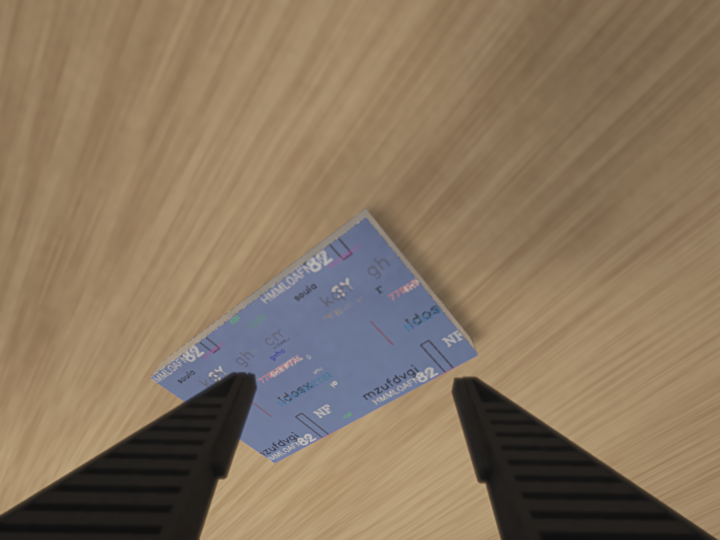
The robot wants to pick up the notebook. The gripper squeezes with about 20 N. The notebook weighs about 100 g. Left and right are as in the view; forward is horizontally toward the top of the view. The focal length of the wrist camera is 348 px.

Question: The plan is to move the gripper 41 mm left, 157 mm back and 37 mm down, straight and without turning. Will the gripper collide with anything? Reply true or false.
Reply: false

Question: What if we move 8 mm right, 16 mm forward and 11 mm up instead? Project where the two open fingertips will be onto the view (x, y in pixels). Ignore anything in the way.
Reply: [270, 362] and [511, 367]

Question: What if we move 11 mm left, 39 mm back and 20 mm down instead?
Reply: [256, 417] and [397, 419]

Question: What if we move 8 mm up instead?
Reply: [248, 403] and [459, 407]

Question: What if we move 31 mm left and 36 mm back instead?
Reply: [173, 464] and [338, 466]
